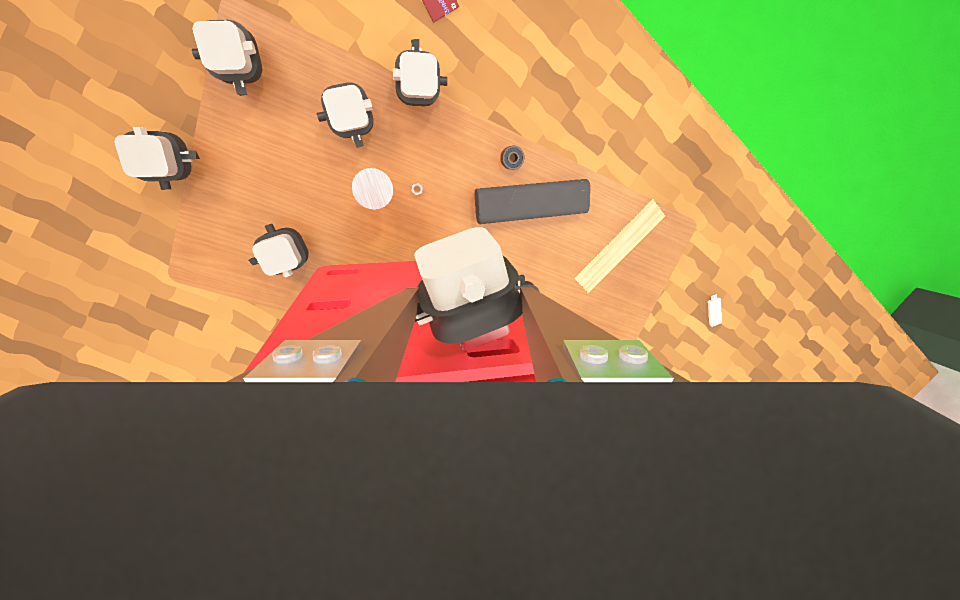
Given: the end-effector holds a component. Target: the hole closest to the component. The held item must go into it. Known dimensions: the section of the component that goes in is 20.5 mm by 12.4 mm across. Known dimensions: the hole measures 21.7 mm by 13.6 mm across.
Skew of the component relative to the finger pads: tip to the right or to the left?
right
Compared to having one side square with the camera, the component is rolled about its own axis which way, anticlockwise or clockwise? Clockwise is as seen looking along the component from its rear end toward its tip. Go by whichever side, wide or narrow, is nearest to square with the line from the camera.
anticlockwise
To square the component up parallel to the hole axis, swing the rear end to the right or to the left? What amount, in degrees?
right, 14°
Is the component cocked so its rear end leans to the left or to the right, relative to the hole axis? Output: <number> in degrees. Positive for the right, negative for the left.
-14
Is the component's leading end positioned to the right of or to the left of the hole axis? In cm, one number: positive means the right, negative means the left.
-0.3
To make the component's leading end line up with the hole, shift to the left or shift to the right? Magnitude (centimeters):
right, 0.3 cm
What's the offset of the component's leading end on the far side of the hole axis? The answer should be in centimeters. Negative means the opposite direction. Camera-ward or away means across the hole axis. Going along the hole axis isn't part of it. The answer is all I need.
-0.1
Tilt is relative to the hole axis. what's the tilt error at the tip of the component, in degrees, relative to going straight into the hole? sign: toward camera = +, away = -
-15°
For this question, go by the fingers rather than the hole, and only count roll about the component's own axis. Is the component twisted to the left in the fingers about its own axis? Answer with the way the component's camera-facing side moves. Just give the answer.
no
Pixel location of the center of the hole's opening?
(491, 347)
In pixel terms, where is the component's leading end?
(483, 334)
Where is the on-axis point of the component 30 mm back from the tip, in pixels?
(463, 274)
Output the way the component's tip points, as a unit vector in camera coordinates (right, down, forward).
[0.25, 0.79, 0.55]
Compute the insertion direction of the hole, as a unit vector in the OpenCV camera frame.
[0.00, 0.94, 0.34]
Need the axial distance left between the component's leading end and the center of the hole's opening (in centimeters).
0.6 cm
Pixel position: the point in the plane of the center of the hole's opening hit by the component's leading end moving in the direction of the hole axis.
(483, 348)
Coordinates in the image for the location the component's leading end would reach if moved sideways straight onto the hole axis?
(491, 334)
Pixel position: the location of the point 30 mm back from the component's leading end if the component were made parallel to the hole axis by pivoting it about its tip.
(483, 263)
